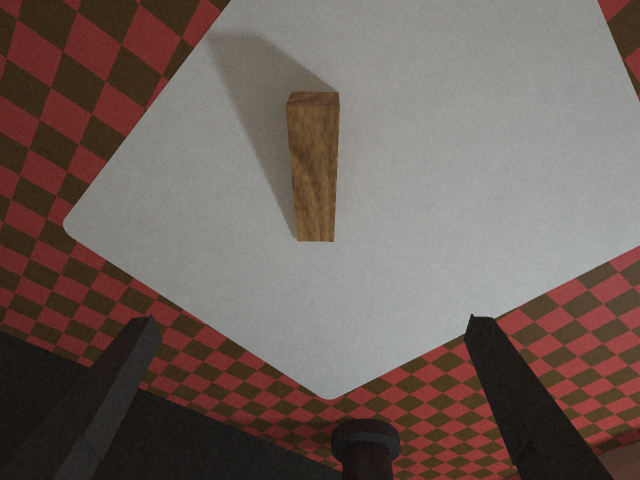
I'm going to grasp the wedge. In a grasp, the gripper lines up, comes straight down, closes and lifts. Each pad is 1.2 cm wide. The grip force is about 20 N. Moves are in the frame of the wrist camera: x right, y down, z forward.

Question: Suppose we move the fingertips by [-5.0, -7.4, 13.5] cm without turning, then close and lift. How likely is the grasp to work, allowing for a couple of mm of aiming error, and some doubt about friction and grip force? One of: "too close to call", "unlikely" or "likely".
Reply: unlikely

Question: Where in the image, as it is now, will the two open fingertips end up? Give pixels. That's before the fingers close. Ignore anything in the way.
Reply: [174, 180] and [318, 178]

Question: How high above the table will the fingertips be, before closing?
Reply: 0.7 cm
